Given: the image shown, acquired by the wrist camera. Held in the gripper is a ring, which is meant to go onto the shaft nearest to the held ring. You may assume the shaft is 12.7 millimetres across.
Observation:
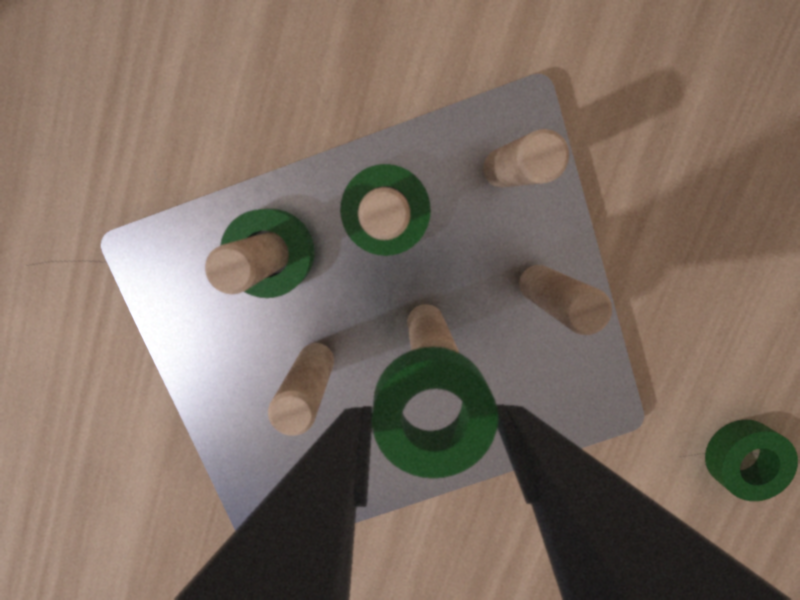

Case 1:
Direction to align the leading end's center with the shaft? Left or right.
Right
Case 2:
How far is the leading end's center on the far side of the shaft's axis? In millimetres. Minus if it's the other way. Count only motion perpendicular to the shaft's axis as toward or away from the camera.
+6.1
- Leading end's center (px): [431, 401]
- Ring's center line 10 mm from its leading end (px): [434, 419]
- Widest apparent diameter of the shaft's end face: 40 px
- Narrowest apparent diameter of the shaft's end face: 38 px
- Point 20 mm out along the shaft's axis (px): [446, 393]
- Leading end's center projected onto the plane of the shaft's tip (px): [428, 389]
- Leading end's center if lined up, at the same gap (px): [441, 375]
